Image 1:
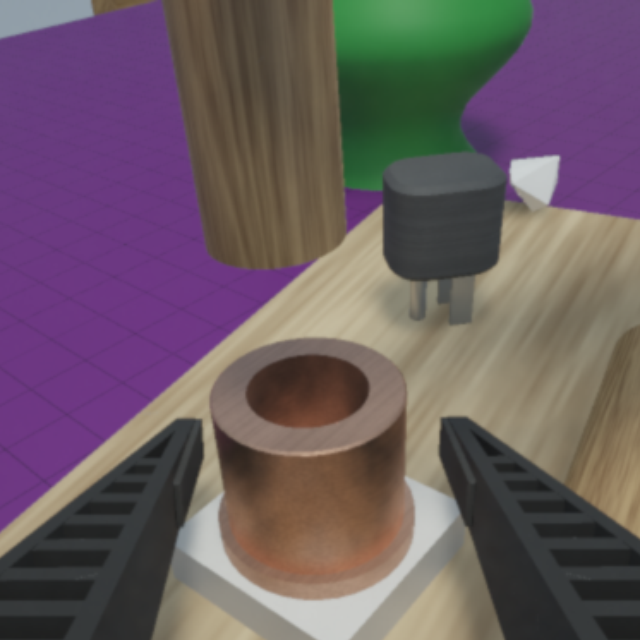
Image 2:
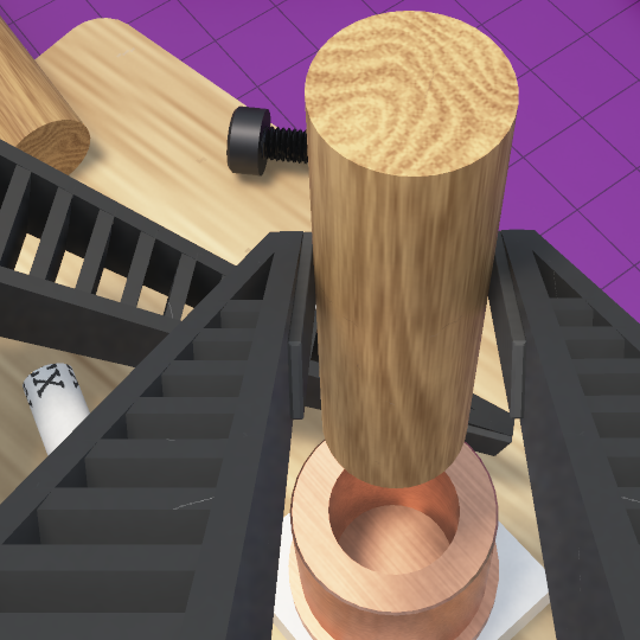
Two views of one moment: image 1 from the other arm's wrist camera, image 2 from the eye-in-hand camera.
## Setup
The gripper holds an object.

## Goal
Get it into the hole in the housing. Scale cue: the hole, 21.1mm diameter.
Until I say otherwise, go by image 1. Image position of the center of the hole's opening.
(307, 389)

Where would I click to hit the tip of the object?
(275, 236)

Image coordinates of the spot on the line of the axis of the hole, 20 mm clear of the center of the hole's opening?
(299, 284)

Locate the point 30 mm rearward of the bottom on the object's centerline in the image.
(249, 13)

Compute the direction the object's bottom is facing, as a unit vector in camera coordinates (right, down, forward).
[0.10, 0.81, 0.58]

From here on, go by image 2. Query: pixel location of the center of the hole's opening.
(393, 509)

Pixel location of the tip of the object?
(394, 419)

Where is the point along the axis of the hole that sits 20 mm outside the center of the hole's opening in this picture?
(394, 461)

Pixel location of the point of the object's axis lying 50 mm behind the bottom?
(404, 228)

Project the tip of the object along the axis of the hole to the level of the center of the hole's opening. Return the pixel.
(393, 491)

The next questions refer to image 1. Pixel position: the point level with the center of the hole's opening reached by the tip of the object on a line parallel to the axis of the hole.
(289, 391)

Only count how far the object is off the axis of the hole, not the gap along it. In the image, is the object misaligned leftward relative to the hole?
Yes

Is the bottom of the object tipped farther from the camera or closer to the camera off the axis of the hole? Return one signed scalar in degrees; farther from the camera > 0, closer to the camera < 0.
-0.9

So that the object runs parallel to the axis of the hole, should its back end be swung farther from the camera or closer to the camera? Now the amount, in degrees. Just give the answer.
closer, 0.9°

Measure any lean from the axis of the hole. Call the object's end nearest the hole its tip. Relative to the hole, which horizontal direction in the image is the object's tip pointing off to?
Right

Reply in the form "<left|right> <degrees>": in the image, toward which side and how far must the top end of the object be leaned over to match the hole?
right 1.7
